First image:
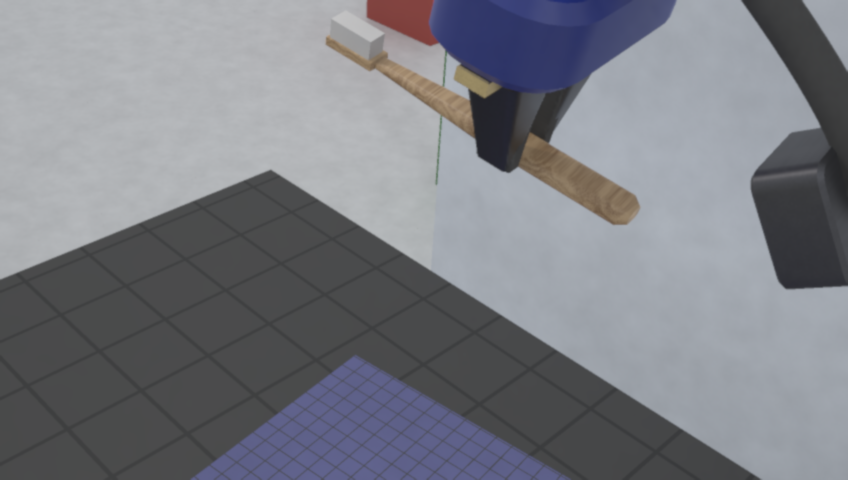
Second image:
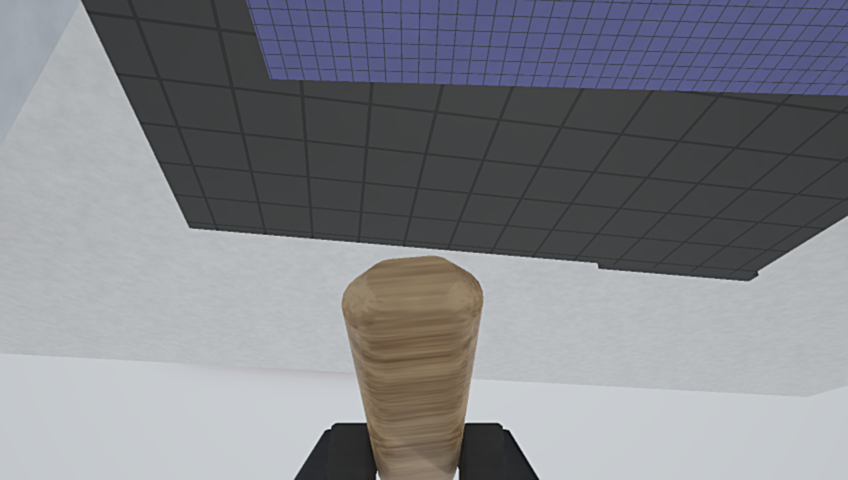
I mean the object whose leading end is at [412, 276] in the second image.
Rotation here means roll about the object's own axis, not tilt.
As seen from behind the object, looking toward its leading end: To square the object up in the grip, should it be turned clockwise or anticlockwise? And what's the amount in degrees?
anticlockwise, 6.3°
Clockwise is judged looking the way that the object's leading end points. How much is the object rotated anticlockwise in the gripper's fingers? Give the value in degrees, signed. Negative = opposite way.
-6.3
